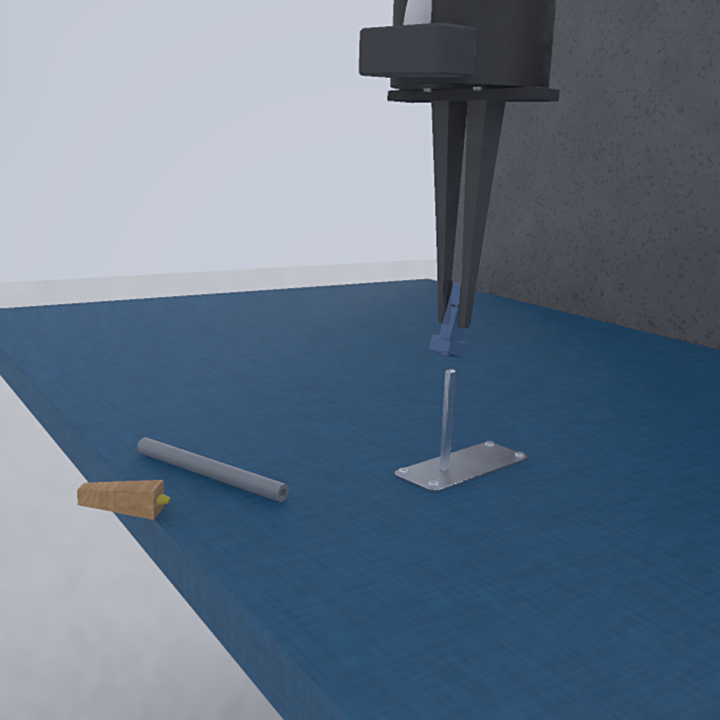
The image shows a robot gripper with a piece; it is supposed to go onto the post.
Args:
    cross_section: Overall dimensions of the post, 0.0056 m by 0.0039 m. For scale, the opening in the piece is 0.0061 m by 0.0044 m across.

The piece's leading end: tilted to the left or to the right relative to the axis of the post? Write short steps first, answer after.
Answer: Leading end at (445, 353)
20 mm back along its center line: (455, 320)
If it were straight, that would be at (447, 319)
The difference has a component of 7.3 px to the right
At about 1.75 px/mm, that's 7.3 / 1.75 = 4.2 mm
Its tail end leans asin(4.2 / 20) = 12° that way, so its leading end points to the left
=> Left
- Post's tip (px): (450, 370)
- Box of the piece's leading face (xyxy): [427, 349, 463, 358]
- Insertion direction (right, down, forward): [-0.03, 0.97, 0.25]
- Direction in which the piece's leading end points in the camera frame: [-0.25, 0.95, 0.16]
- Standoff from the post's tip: 10.0 mm
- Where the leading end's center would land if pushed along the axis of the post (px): (444, 370)
